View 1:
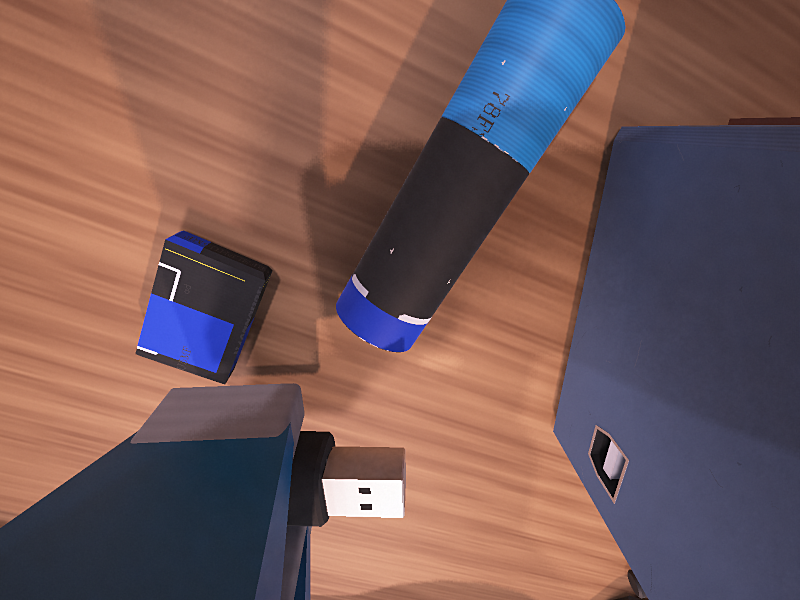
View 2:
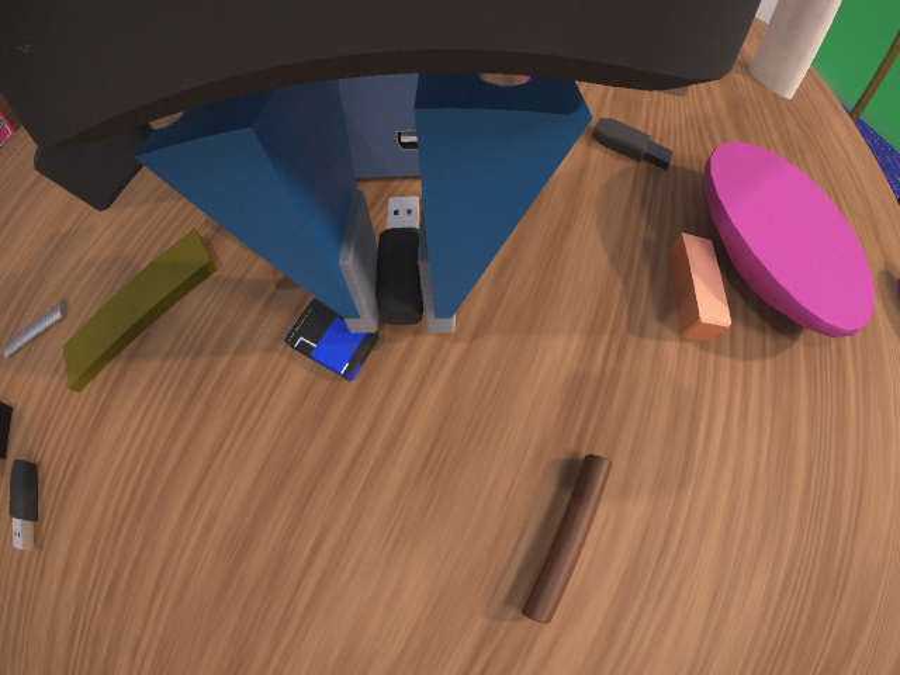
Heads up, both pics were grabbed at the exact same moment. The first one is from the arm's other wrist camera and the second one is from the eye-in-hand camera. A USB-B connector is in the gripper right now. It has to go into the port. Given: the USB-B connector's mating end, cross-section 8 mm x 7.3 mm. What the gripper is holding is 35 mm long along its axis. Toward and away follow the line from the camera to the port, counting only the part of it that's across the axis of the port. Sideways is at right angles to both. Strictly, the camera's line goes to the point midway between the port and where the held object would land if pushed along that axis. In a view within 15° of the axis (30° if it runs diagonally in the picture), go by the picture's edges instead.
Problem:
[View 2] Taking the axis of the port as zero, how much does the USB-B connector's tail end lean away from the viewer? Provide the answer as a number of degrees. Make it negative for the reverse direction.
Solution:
6
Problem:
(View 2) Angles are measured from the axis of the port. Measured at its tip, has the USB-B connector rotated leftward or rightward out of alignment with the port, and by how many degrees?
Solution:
Leftward, 2°
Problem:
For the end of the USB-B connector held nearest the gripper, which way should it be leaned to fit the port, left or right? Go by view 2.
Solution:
left
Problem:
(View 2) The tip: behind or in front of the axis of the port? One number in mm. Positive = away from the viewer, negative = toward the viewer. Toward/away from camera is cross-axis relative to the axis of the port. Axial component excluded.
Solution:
-1.2
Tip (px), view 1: (404, 478)
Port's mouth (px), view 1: (605, 459)
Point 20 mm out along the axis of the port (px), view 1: (483, 465)
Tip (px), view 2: (404, 204)
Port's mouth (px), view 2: (410, 140)
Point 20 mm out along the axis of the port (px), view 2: (405, 178)
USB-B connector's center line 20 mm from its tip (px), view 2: (402, 264)
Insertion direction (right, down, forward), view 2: [0.00, -0.91, 0.42]
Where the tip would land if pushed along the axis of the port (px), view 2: (411, 137)
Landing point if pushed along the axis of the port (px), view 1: (608, 468)
